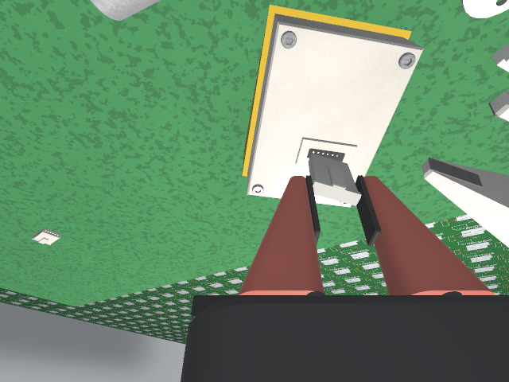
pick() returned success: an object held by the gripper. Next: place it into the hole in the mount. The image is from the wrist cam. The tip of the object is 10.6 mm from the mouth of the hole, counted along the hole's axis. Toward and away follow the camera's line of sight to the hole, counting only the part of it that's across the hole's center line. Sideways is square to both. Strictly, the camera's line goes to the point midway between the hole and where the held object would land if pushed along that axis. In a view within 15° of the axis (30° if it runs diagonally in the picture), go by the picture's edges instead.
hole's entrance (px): (326, 155)
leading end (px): (327, 162)
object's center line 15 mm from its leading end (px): (331, 177)
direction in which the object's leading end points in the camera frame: [0.10, -0.52, 0.85]
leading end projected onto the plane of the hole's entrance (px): (323, 151)
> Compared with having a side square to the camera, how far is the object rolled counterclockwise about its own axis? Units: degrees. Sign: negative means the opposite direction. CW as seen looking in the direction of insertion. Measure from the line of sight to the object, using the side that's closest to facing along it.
-34
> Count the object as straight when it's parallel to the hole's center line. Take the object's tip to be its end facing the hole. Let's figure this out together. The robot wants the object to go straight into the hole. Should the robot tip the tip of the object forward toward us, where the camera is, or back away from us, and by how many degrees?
Forward toward us, 8 degrees.
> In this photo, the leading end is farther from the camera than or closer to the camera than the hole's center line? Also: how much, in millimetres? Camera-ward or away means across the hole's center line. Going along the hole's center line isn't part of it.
2.6 mm closer
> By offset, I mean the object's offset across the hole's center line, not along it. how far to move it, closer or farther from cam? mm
farther, 2.6 mm
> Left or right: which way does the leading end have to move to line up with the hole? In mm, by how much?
0.4 mm right
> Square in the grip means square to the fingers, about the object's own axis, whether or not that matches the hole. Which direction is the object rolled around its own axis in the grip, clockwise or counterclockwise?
clockwise
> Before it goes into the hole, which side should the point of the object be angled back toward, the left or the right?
It should be angled back toward the left.
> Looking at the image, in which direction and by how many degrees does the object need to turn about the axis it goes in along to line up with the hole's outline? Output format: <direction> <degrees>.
counterclockwise 6
